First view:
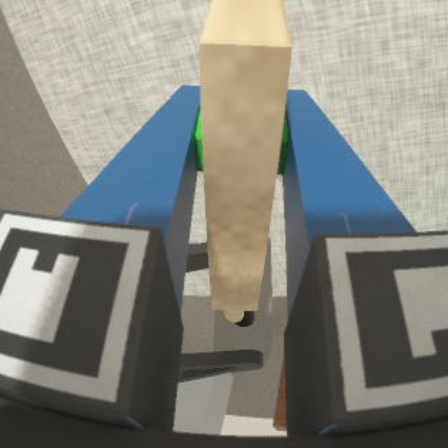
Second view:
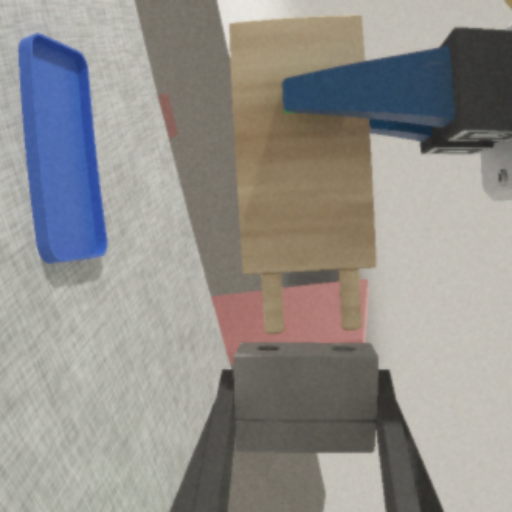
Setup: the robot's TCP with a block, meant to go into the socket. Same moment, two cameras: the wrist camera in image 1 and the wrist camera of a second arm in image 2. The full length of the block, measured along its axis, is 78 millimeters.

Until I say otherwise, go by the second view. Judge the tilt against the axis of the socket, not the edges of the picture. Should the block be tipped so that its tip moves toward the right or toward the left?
Its tip should move toward the left.

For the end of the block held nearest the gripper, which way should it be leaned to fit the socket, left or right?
right

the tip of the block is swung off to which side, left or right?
right

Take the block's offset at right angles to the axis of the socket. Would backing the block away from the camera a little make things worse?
No

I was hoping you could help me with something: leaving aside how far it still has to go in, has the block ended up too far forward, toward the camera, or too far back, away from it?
forward

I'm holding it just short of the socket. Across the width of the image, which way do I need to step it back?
To the left.

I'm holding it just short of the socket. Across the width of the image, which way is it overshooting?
To the right.
